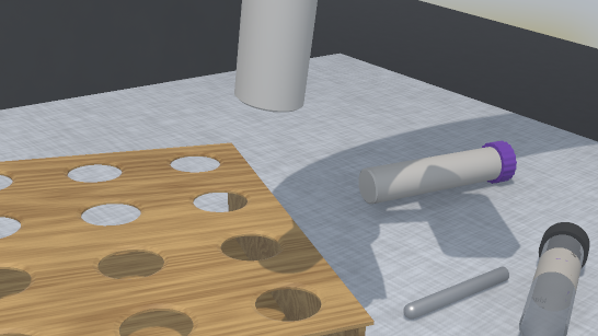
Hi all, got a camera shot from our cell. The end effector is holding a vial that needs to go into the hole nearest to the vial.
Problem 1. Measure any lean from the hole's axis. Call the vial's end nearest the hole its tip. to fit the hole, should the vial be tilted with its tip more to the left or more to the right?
right

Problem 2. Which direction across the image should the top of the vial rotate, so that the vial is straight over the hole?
Left

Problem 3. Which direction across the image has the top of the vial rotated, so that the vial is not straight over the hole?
Right

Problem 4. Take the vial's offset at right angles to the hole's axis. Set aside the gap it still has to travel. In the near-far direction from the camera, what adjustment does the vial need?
Move it nearer the camera.

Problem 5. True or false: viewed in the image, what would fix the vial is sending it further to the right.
True
